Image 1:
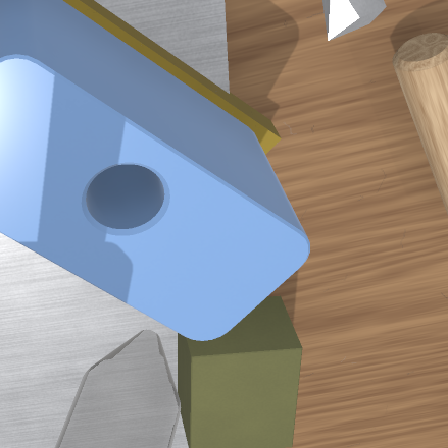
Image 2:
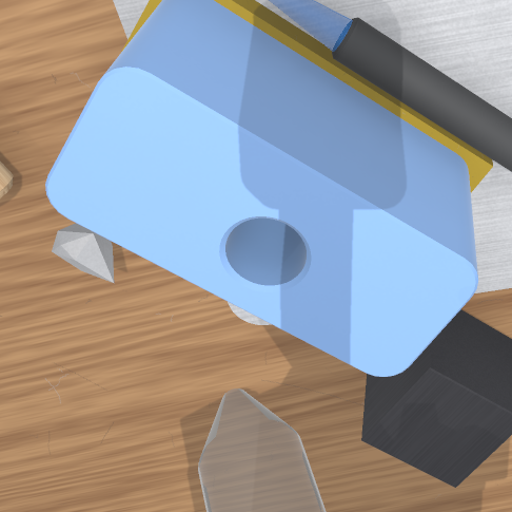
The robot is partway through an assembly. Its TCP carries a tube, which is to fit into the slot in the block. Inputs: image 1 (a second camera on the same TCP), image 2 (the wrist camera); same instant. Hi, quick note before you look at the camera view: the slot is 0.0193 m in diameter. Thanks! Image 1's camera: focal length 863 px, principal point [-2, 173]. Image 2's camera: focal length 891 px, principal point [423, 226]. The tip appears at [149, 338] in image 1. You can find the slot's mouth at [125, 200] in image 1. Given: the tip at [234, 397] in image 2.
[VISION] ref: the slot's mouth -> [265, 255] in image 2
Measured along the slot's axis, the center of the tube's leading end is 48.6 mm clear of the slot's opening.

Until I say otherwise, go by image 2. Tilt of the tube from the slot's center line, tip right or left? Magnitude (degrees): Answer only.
19 degrees left
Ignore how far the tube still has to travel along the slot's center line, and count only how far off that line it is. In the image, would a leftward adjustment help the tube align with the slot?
Yes
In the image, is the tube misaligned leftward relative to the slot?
No
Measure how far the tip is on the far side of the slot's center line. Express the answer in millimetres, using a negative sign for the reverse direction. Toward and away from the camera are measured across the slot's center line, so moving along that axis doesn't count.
-1
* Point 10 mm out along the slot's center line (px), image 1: [131, 224]
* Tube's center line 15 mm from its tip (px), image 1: [131, 392]
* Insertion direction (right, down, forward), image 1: [0.00, -0.53, 0.85]
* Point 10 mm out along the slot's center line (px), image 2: [258, 280]
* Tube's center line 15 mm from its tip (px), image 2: [249, 453]
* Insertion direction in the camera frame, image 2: [0.00, -0.53, 0.85]
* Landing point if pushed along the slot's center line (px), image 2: [271, 254]
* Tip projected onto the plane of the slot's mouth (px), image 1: [119, 200]
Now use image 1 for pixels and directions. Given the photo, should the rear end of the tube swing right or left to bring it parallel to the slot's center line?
Right
